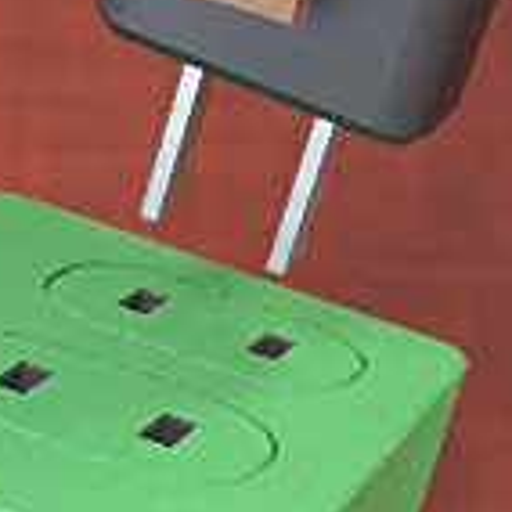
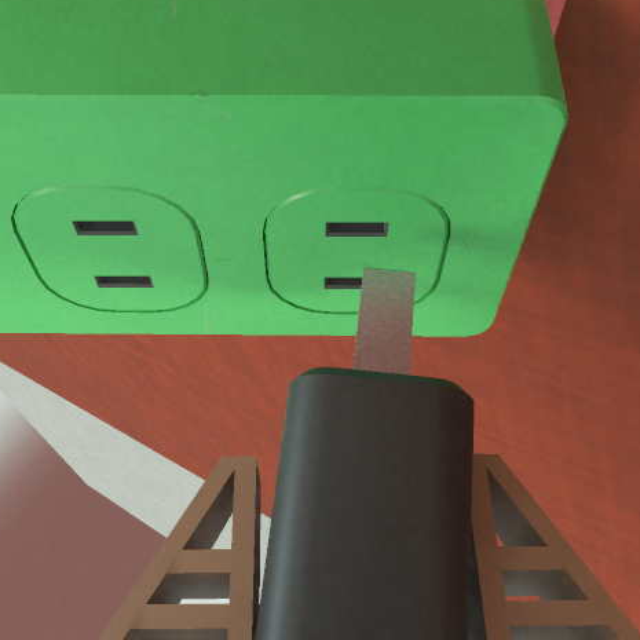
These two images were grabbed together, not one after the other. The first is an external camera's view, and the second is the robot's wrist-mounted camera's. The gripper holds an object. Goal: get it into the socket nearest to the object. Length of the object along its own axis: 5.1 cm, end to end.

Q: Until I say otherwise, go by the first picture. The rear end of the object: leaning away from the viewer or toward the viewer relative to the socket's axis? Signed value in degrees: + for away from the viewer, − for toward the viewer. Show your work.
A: Tip at (220, 238)
10 mm back along its center line: (252, 139)
If it were straight, that would be at (249, 134)
The difference has a component of 2.6 px toward the viewer
At about 2.26 px/mm, that's 2.6 / 2.26 = 1.2 mm
Its rear end leans asin(1.2 / 10) = 7° that way, so its tip points away from the viewer
Answer: -7
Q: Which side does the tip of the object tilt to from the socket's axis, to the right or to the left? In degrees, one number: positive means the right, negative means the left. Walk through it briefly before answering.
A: Tip at (220, 238)
10 mm back along its center line: (252, 139)
If it were straight, that would be at (249, 134)
The difference has a component of 4.3 px to the right
At about 11.07 px/mm, that's 4.3 / 11.07 = 0.4 mm
Its rear end leans asin(0.4 / 10) = 2° that way, so its tip points to the left
Answer: -2
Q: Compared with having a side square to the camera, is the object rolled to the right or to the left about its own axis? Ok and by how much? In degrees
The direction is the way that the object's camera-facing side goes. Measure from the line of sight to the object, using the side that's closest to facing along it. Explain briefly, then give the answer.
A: Across its tip, its midline runs from (150, 209) to (290, 268)
Square to the camera, that would run from (147, 214) to (293, 263)
So it's rolled about 12° to the left
Answer: left, 12 degrees
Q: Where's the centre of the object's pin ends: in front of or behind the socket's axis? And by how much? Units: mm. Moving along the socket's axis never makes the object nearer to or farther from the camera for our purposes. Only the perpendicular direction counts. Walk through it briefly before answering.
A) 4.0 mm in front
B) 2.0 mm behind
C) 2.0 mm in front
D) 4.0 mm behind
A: The first picture: tip at (220, 238), socket at (207, 323)
The second picture: tip at (385, 295), socket at (354, 257)
Let g be the gap along the axis, d the offset away from the first picture's camera, and s the offset to the right in the first picture
s ≈ -0.9 mm
In the first picture it looks 7.8 mm out along the axis: 0.96 g + 0.27 d = 7.8
In the second picture it looks 3.8 mm across the axis (right is positive): 0.99 d + 0.16 s = 3.8
Solving: g = 7.0 mm, d = 4.0 mm
Answer: D
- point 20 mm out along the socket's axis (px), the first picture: (266, 113)
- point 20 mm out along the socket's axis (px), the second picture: (357, 394)
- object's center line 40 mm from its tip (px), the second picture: (358, 626)
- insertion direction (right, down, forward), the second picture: [0.02, -0.86, 0.51]
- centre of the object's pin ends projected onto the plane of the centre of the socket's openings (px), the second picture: (383, 250)
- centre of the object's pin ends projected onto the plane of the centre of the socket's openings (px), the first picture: (200, 309)
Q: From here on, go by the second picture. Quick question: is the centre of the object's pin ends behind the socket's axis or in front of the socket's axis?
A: in front
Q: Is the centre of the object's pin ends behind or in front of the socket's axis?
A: in front
